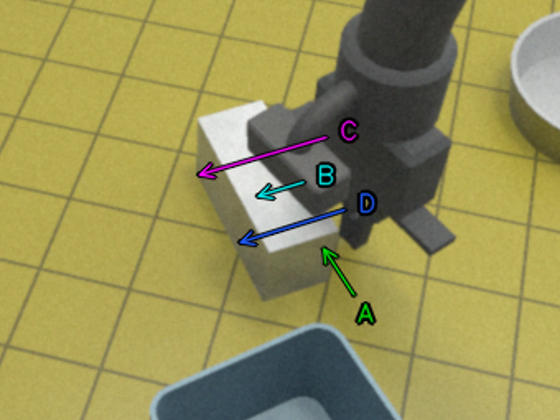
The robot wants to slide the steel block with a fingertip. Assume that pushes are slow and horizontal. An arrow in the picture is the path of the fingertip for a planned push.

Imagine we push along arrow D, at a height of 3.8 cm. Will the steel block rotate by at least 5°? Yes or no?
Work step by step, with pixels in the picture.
The push goes from [344, 209] to [240, 242].
In the picture, it goes mostly left.
The center of mass is at [262, 199]. Projected to the push's height, it's at [263, 188].
The push's line passes below the center of mass.
Pushing left, below the center of mass, turns it clockwise.
Answer: Yes
